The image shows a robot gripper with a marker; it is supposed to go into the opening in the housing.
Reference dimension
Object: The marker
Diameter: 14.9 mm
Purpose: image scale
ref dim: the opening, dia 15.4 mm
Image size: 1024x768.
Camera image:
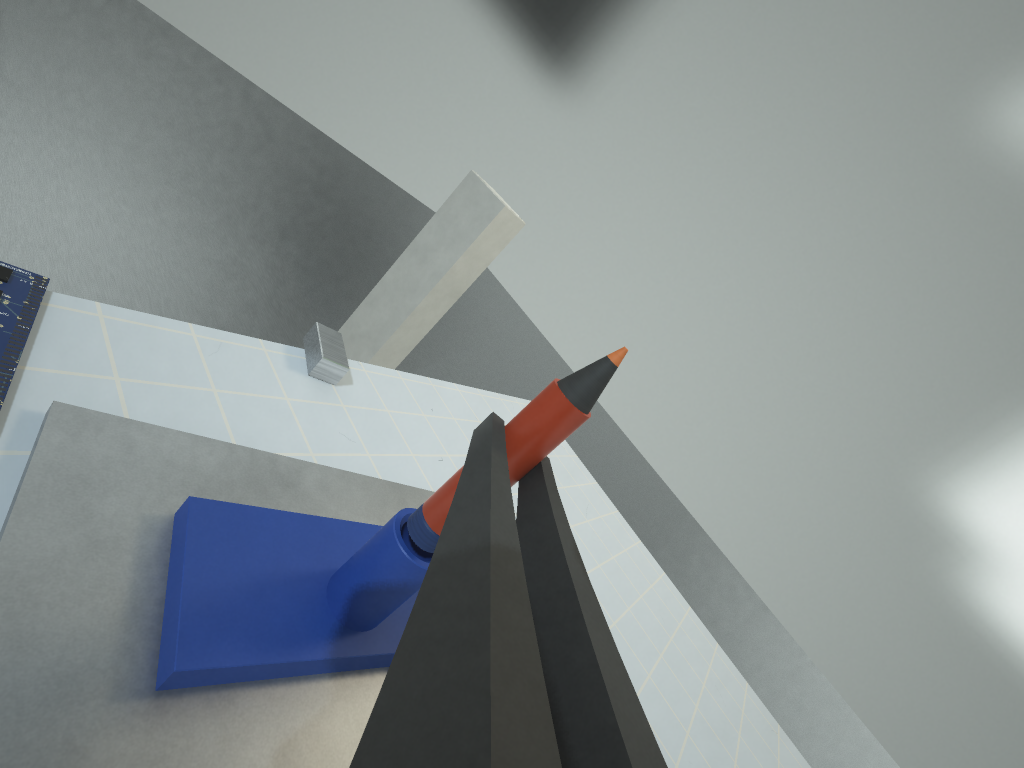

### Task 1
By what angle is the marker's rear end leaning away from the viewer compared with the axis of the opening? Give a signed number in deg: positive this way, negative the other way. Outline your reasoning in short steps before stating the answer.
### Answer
If it were straight, the marker would be seen about 54° from end-on
It's seen about 54° from end-on
Its rear end leans 54 - 54 = 0°
Final answer: 0
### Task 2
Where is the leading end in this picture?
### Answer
(423, 534)
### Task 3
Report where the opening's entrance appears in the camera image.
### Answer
(423, 537)
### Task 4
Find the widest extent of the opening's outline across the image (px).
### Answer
47
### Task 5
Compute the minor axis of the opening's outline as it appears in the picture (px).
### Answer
29
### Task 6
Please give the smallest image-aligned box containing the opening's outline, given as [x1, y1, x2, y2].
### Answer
[404, 517, 441, 558]
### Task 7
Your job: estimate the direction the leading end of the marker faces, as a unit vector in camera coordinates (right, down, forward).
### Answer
[-0.69, 0.67, 0.29]
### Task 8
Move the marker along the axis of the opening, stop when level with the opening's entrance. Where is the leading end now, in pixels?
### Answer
(421, 536)
